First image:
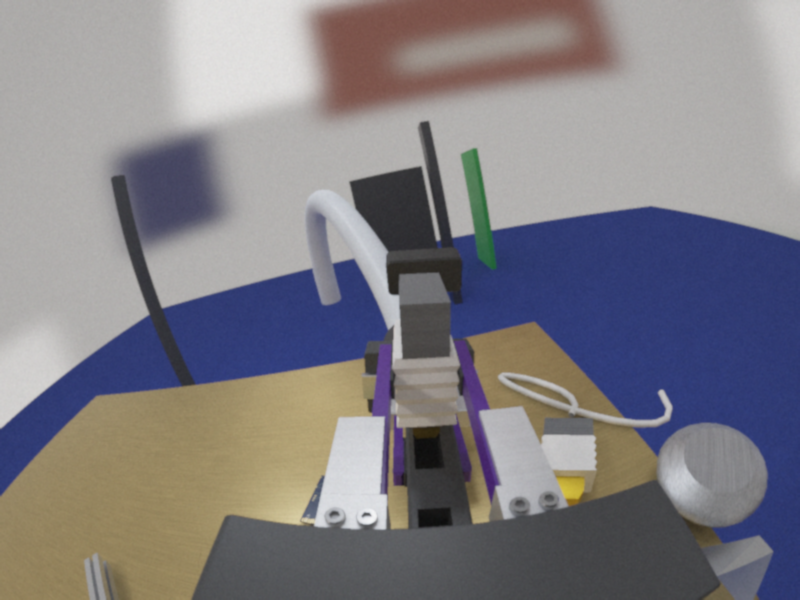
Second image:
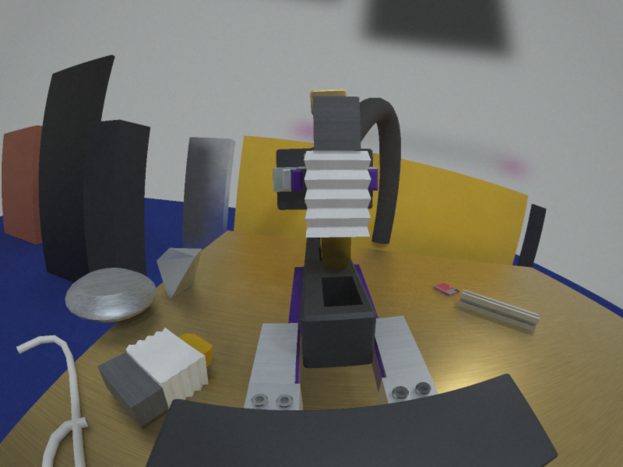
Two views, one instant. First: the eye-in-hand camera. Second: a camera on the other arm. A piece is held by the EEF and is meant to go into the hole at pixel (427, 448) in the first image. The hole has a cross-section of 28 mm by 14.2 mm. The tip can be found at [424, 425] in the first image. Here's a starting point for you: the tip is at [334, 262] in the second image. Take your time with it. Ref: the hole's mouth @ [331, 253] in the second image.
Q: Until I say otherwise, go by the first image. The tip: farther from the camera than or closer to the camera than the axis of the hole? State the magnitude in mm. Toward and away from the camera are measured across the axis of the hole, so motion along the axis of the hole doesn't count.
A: 18.0 mm farther
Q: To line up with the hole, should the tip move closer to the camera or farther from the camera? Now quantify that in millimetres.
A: 18.0 mm closer
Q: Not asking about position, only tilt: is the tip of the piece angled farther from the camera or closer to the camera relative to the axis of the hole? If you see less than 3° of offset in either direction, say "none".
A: none
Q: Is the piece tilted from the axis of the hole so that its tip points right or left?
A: Right
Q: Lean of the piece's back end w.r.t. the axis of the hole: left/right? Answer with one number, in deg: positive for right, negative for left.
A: -2
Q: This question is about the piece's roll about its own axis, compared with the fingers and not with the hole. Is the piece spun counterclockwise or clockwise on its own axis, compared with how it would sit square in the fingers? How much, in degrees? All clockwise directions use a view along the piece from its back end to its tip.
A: 0°
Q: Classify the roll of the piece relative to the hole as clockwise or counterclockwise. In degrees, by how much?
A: 0°
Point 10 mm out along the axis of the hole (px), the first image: [428, 434]
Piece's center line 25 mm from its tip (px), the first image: [424, 389]
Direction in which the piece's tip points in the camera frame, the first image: [0.05, 0.94, 0.34]
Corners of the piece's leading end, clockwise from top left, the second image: [323, 257], [341, 256], [345, 269], [325, 269]
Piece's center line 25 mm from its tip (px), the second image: [334, 216]
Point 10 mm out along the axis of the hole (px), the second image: [330, 237]
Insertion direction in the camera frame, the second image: [0.04, 0.98, 0.21]
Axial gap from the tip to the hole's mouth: 0.3 mm
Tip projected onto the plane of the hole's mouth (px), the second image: [334, 263]
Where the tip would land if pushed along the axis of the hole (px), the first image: [424, 425]
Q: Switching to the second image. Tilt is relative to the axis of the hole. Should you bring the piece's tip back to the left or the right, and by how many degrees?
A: The right, 2°
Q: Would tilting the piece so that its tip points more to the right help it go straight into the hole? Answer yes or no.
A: yes
